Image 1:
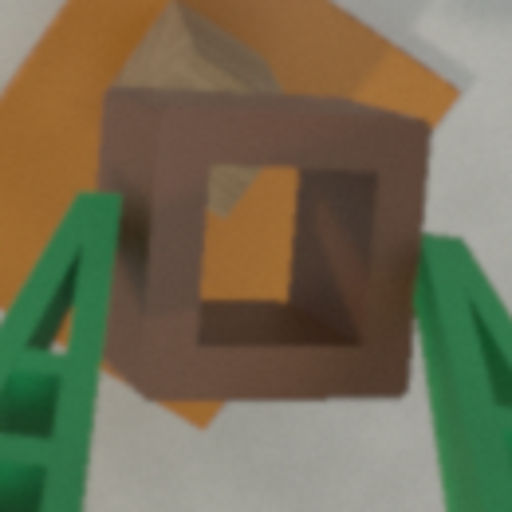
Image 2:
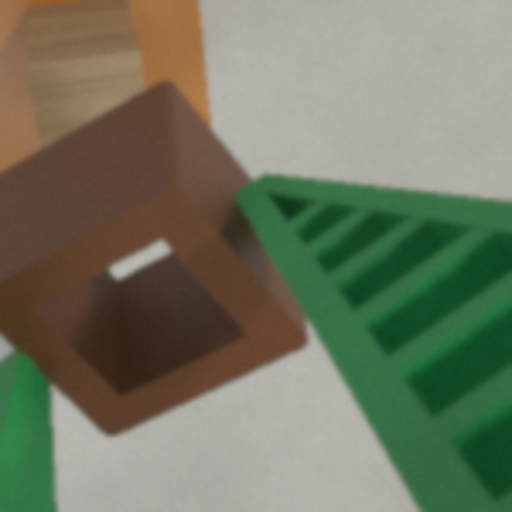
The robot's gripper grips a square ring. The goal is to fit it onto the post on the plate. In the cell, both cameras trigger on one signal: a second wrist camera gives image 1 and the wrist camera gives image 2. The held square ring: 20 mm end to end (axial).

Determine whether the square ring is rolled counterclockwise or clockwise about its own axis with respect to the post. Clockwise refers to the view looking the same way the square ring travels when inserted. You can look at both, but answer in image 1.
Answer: counterclockwise
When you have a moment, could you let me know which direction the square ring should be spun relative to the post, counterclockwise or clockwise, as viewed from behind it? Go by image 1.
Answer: Clockwise
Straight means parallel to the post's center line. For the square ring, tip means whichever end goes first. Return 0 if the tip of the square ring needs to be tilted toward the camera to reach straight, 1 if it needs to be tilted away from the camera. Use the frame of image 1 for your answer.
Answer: 0
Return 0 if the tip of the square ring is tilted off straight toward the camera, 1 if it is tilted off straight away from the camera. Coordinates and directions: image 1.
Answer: 1
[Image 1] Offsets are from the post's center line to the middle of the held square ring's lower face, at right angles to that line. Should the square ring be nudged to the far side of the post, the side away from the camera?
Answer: Yes
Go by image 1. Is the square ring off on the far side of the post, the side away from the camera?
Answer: No
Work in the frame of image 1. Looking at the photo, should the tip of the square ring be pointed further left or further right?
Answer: It should be pointed further right.
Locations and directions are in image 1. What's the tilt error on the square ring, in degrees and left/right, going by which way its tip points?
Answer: 15° left
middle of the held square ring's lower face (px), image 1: [219, 220]
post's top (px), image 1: [210, 137]
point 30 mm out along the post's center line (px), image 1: [242, 223]
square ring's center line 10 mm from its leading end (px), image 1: [252, 238]
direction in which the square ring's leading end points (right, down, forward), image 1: [-0.30, -0.09, 0.95]
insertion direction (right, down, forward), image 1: [-0.08, -0.28, 0.96]
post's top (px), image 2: [90, 111]
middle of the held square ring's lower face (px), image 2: [135, 206]
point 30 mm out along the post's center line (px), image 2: [101, 193]
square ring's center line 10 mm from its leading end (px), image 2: [138, 261]
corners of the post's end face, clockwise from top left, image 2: [27, 65], [140, 50], [152, 155], [42, 170]
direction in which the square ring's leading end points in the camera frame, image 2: [0.01, -0.60, 0.80]
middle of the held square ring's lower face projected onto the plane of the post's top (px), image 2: [118, 107]
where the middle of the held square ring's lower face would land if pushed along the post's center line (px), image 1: [185, 120]
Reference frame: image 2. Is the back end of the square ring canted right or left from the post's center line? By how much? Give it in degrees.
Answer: 5 deg left
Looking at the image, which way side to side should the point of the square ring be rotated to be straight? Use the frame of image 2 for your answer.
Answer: Left
